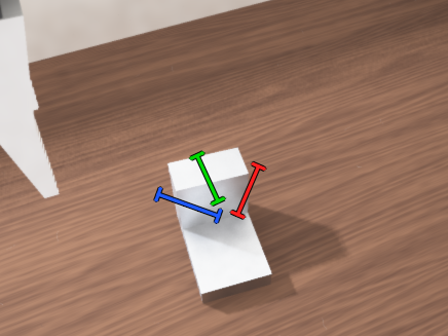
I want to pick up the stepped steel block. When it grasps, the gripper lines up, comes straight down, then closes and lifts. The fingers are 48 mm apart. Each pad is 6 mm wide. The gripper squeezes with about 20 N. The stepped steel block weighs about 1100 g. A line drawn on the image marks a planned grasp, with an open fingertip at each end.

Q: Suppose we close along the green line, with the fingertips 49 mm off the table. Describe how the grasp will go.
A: It's held firmly, and lifts cleanly.
